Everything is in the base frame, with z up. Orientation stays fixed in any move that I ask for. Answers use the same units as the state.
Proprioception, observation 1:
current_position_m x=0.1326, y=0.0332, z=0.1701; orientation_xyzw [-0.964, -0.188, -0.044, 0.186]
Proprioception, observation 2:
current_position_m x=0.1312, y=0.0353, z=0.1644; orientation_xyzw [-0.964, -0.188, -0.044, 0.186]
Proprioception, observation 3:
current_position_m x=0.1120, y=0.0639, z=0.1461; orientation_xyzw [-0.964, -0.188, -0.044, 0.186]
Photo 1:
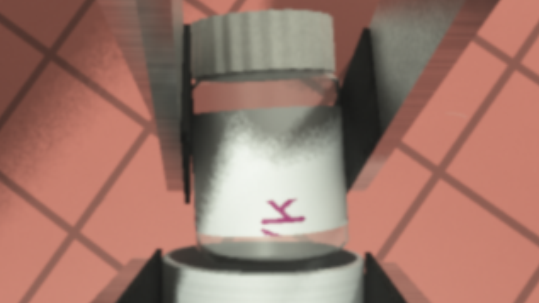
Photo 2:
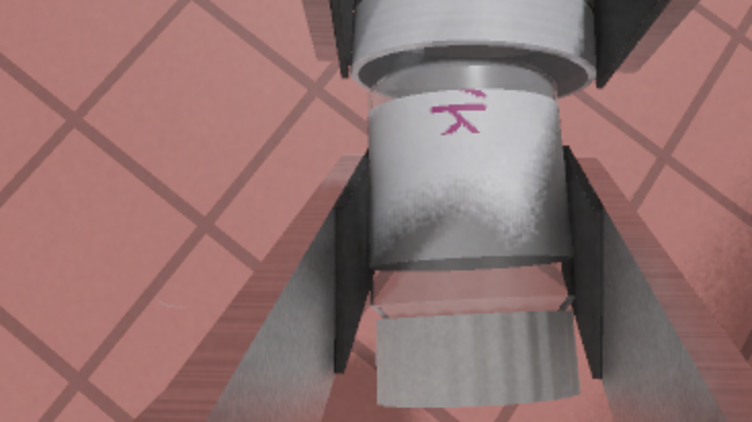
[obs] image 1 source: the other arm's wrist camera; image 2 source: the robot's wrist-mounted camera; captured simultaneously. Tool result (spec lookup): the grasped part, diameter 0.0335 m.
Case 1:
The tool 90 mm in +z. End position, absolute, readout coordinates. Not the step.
x=0.1120, y=0.0639, z=0.2361
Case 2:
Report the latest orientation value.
[-0.964, -0.188, -0.044, 0.186]
